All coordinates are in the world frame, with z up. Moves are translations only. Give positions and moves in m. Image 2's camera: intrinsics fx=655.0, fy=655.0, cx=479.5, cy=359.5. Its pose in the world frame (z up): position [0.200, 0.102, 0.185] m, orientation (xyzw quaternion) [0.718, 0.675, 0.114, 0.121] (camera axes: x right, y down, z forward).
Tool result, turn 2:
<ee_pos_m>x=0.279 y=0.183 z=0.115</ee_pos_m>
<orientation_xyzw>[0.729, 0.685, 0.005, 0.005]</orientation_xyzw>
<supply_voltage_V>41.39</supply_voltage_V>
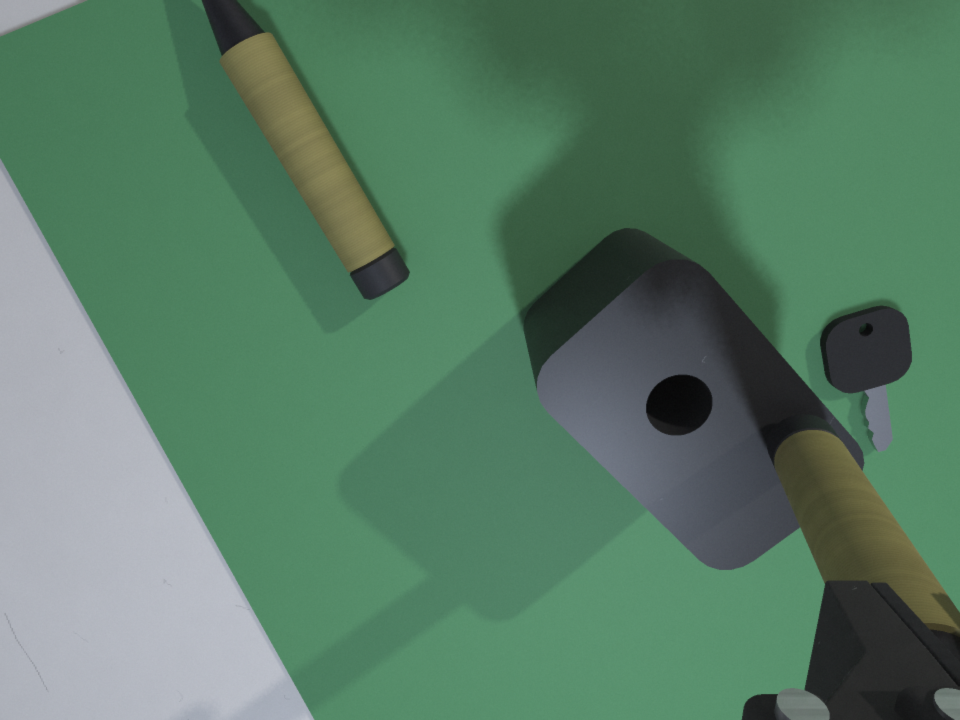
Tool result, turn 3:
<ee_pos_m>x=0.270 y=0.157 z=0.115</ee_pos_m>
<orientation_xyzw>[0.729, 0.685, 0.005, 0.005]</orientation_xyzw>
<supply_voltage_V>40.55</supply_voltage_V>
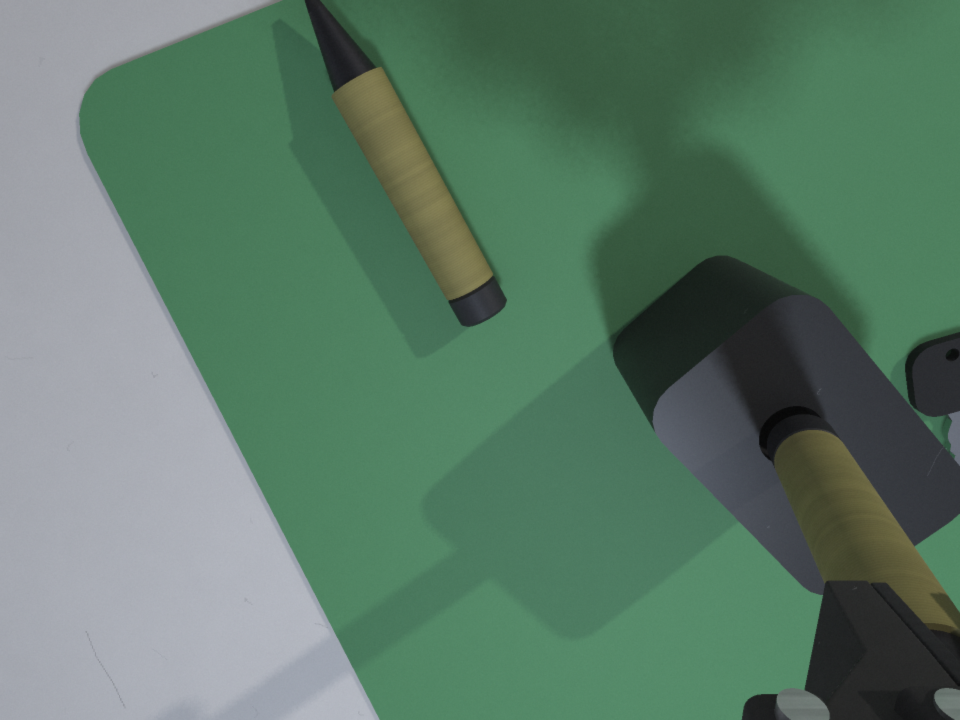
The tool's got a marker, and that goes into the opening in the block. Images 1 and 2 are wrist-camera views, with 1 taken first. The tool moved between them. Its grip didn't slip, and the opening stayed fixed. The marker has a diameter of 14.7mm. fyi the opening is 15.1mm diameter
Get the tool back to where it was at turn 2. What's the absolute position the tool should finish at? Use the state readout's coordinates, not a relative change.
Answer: x=0.279 y=0.183 z=0.115
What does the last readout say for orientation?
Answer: [0.729, 0.685, 0.005, 0.005]
